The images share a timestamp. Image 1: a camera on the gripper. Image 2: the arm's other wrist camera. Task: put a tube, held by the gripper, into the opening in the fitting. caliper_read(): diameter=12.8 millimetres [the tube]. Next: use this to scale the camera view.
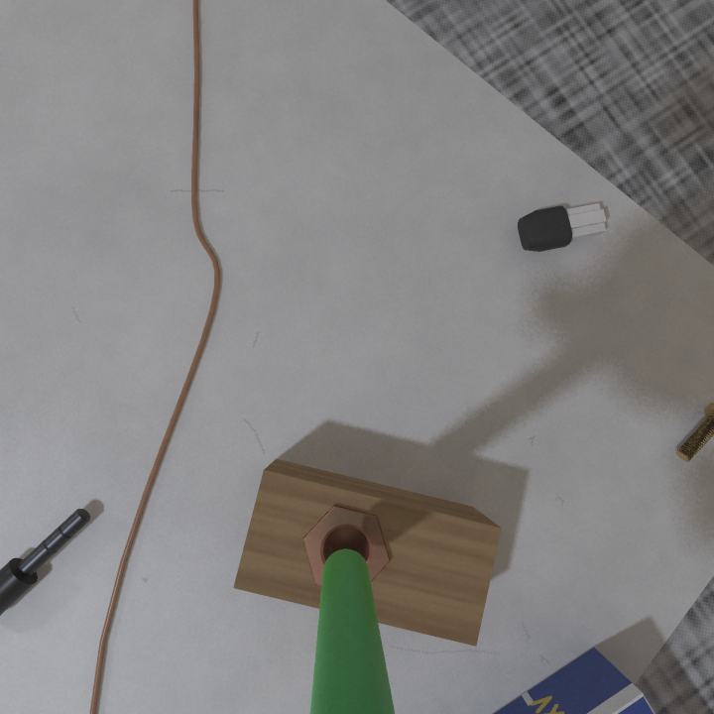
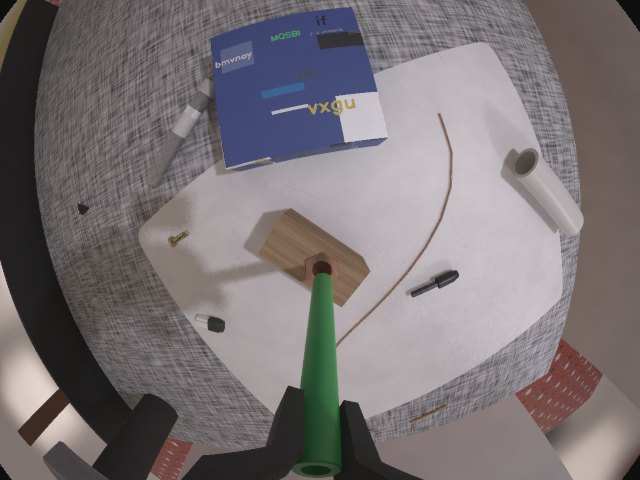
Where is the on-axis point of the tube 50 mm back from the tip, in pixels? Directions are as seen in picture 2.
[321, 321]
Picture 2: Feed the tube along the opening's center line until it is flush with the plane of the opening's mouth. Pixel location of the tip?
[322, 270]
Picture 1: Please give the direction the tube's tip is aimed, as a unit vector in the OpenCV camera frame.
[-0.04, 0.10, 0.99]
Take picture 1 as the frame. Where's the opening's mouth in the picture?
[346, 550]
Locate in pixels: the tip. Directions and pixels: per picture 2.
[322, 281]
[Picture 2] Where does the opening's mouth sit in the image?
[321, 270]
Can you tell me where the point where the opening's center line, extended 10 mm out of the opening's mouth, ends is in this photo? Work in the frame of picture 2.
[321, 275]
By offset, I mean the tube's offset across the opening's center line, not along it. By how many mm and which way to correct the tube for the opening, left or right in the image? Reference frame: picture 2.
0.8 mm left
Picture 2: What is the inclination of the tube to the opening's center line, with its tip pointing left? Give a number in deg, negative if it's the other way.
0.1
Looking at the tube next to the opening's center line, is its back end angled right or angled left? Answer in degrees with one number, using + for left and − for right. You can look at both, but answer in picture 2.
-0.1
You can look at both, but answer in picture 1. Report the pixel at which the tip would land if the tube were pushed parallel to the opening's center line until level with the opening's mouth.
[344, 552]
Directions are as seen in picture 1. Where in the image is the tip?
[345, 572]
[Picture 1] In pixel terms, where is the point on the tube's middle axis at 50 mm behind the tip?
[349, 645]
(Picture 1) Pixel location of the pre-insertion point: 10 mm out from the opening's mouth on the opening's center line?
[347, 559]
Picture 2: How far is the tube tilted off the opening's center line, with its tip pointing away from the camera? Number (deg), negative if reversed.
-0.3
